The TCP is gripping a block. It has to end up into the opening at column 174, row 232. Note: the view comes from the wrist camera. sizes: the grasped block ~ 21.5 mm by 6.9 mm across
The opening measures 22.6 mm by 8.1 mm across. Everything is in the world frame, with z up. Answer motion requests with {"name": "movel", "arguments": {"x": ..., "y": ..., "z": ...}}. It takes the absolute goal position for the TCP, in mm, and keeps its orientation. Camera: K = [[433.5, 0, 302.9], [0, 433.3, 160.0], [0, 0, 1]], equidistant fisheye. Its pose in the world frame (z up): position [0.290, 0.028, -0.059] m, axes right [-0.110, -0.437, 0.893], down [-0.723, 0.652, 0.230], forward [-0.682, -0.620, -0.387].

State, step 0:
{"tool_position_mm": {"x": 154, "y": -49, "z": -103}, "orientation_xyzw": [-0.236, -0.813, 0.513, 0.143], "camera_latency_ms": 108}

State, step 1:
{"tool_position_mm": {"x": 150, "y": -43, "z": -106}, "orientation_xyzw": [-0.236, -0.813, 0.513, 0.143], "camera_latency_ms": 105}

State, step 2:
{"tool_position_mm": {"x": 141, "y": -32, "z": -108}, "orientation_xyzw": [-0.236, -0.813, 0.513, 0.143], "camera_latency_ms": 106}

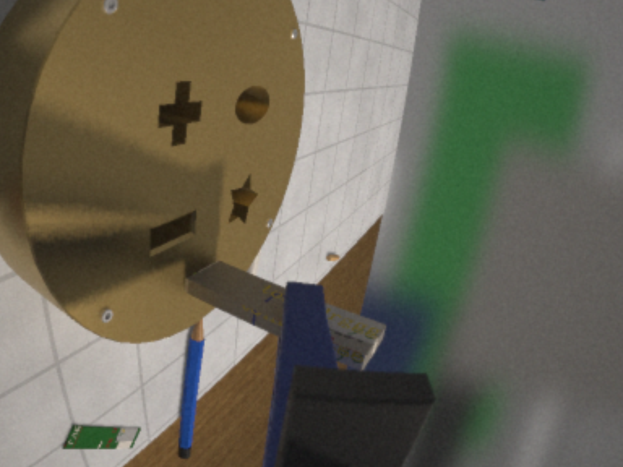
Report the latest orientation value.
[-0.236, -0.813, 0.513, 0.143]

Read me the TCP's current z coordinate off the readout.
-108
